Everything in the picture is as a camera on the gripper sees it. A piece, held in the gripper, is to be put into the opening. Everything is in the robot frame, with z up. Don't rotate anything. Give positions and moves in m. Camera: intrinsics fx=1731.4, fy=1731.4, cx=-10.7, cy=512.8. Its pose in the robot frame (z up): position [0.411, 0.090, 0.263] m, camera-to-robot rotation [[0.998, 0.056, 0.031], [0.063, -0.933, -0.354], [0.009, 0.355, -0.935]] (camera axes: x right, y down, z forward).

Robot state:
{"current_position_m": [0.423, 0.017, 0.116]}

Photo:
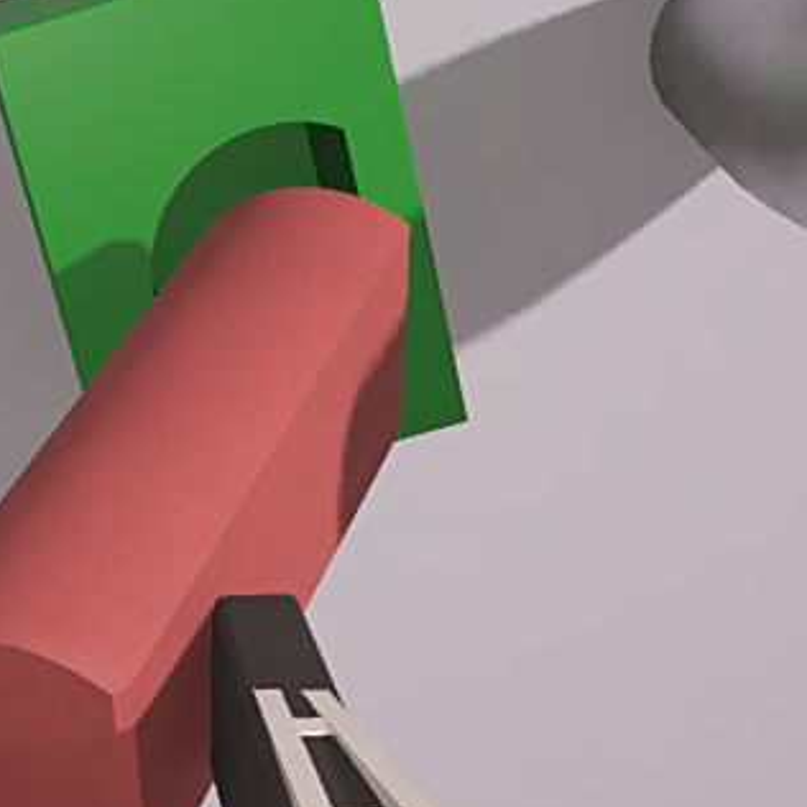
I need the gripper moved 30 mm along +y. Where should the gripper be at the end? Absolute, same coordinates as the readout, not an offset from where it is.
[0.423, 0.047, 0.116]
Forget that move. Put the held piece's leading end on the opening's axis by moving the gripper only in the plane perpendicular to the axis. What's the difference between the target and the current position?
[-0.002, 0.003, 0.000]
